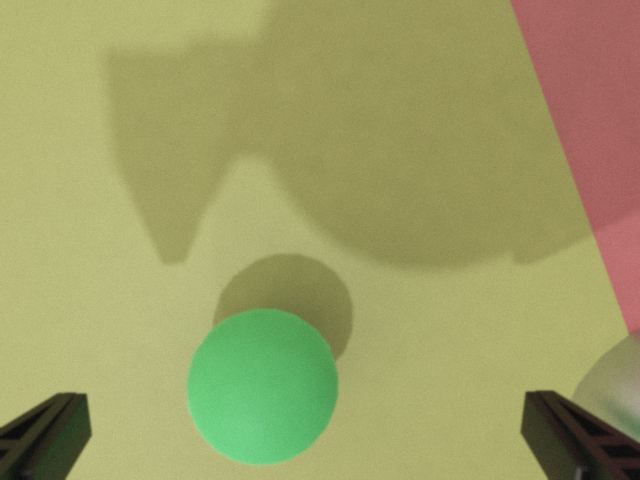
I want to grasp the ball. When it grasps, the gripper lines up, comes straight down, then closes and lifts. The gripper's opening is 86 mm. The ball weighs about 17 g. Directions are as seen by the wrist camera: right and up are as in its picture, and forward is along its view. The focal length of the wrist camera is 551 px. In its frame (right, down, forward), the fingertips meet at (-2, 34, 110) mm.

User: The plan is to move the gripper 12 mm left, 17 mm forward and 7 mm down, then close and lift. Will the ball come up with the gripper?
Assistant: No.
